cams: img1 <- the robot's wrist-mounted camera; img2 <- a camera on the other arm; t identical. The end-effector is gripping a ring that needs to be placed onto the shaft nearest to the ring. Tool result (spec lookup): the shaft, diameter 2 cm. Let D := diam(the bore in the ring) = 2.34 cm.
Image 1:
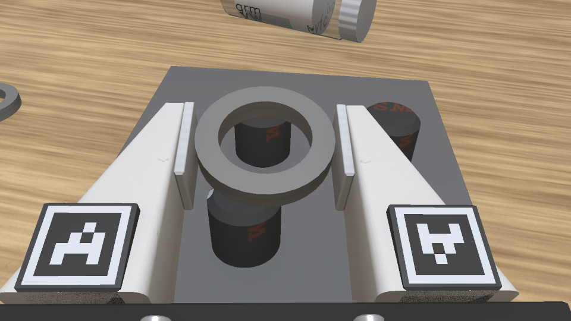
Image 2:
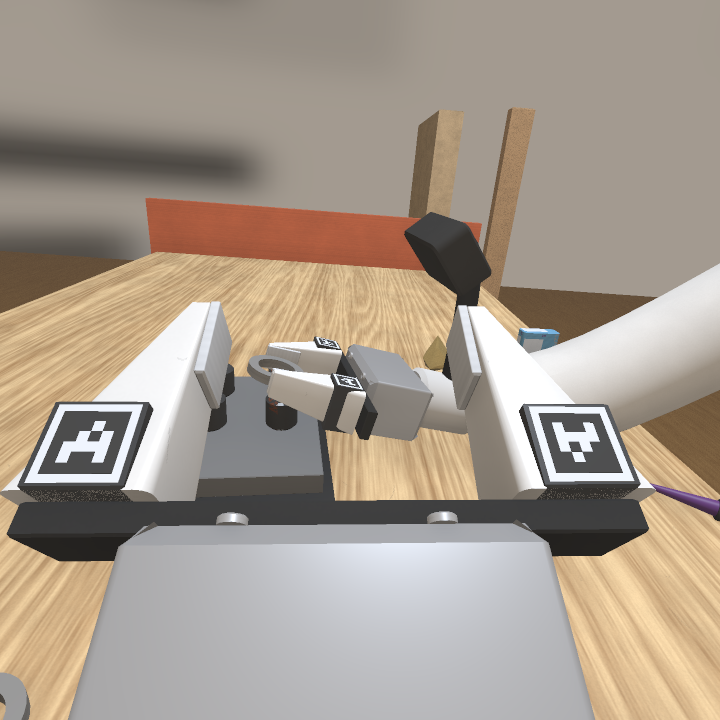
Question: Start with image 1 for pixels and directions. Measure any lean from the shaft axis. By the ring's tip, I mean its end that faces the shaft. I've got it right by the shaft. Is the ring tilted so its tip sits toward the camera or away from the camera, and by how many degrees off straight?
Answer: Tip away from the camera, 14.3°
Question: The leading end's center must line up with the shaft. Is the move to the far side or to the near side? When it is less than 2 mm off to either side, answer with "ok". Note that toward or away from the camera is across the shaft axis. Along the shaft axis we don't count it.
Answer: Near side
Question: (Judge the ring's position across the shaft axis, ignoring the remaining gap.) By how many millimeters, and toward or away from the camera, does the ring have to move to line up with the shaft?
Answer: 4 mm toward the camera.
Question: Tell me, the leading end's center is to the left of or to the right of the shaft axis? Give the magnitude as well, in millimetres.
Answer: 6 mm right
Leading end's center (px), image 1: (265, 150)
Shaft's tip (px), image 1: (244, 193)
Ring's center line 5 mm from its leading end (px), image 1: (265, 137)
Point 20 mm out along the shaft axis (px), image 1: (241, 131)
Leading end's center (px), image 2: (274, 375)
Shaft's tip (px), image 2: (281, 395)
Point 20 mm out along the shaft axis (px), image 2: (282, 366)
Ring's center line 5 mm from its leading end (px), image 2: (276, 368)
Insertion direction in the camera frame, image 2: [-0.07, 0.92, 0.39]
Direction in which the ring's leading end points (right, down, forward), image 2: [-0.31, 0.90, 0.30]
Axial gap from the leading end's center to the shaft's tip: 11 mm
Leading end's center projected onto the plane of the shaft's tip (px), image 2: (274, 391)
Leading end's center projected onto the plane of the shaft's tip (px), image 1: (265, 183)
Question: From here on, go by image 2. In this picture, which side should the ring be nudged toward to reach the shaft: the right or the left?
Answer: It should be nudged toward the right.
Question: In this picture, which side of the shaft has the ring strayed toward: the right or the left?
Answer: It has strayed toward the left.
